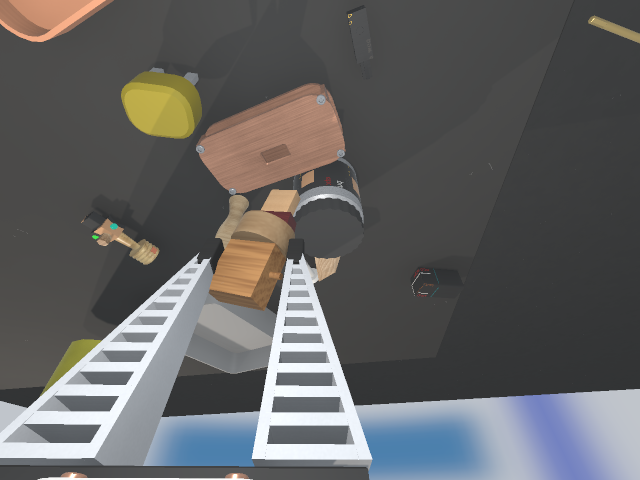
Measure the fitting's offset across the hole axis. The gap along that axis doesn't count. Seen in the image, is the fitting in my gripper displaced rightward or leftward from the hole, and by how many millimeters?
Rightward, 10.8 mm
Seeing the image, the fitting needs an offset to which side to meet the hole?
The left
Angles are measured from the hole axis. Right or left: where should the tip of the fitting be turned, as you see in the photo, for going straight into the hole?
left
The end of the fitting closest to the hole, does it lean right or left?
It leans right.
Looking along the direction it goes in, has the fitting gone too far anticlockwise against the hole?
No
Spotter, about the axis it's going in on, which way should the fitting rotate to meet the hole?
Counterclockwise
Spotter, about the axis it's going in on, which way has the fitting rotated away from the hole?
Clockwise
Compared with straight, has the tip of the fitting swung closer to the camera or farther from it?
closer
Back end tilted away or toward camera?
away
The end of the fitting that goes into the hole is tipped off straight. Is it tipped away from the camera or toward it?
toward
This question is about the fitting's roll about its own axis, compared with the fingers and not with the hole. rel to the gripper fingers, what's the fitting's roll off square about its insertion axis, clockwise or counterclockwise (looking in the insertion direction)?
counterclockwise
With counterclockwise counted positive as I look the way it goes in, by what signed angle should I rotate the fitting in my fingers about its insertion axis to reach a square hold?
-16°
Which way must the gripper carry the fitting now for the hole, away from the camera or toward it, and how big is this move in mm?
Away from the camera, 6.0 mm.
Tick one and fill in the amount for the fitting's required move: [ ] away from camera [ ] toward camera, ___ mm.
Away from camera, 6.0 mm
